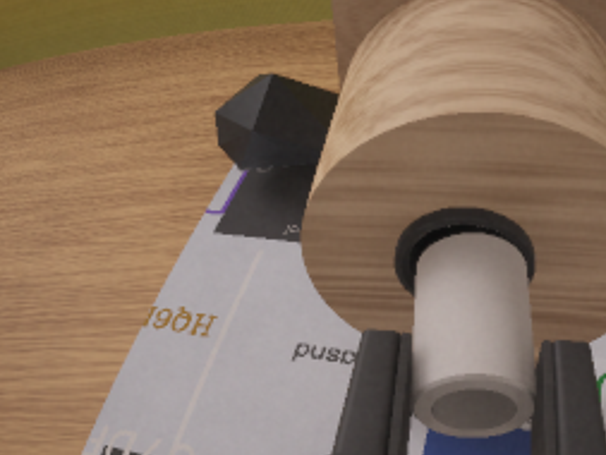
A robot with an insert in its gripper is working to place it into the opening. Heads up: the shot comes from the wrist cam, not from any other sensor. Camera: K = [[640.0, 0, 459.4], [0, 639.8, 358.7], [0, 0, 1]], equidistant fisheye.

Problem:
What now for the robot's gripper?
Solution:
Tilt the insert's back end 2° left, pivoting on its leading end. Move the insert 1.4 mm left. Then push it straight in.

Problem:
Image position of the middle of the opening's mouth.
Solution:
(464, 269)

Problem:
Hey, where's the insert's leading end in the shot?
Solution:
(471, 271)

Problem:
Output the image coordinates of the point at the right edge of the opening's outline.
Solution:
(520, 271)

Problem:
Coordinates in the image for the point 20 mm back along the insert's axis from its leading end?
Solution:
(473, 354)

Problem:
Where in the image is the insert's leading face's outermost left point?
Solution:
(416, 271)

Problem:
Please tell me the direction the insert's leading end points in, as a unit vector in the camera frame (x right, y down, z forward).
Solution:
[0.00, -0.84, 0.55]

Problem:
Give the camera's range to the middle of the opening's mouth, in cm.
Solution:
12.9 cm

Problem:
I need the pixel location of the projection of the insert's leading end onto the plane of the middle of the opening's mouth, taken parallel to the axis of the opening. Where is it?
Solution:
(471, 269)

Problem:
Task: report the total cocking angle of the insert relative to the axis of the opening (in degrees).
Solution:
2
